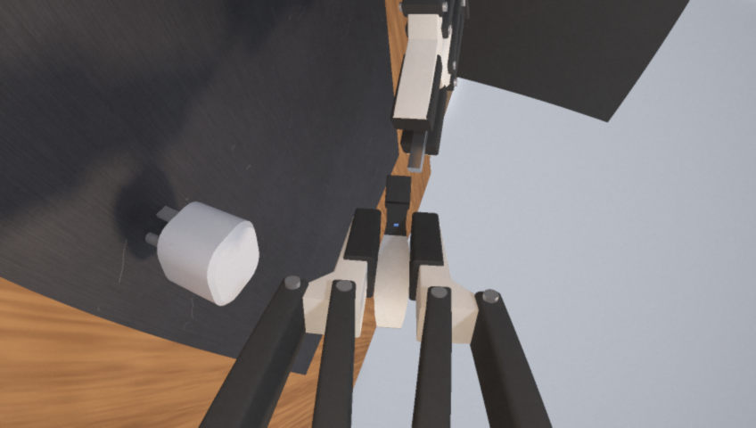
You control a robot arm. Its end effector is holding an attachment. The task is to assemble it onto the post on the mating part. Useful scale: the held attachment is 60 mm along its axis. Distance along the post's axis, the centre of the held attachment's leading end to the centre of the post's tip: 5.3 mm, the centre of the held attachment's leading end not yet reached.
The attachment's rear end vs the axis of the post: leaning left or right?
right
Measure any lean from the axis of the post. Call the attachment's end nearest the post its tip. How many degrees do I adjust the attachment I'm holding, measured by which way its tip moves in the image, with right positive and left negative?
7°
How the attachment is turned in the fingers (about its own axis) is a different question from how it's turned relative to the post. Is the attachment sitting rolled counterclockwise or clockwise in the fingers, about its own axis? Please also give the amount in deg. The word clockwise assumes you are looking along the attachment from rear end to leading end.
0°
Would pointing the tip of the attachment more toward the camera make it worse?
No
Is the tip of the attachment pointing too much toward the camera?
No
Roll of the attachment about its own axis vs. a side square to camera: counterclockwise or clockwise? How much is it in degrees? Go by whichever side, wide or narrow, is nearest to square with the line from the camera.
0°
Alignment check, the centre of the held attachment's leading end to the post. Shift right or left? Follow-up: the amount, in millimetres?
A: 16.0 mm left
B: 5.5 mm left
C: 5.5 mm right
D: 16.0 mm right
C
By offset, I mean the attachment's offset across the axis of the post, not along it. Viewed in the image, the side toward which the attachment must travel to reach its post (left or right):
Right
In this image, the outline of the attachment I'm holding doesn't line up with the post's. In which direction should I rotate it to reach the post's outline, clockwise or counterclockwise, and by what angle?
Counterclockwise, 12°.
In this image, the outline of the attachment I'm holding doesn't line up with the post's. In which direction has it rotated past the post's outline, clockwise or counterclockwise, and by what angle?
Clockwise, 12°.
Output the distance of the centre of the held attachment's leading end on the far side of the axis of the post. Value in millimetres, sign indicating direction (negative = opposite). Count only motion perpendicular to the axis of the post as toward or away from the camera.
0.2
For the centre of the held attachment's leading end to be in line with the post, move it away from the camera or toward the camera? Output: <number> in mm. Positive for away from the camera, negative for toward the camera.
-0.2
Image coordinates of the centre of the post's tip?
(414, 170)
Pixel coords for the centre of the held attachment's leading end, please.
(398, 179)
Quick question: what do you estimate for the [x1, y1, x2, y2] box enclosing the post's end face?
[407, 167, 421, 172]
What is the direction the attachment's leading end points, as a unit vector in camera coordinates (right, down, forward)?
[0.08, -0.94, 0.33]
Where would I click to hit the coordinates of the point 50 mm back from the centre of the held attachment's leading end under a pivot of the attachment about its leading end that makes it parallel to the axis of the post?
(375, 299)
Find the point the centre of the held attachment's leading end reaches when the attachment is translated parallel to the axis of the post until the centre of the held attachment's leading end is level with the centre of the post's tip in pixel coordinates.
(401, 167)
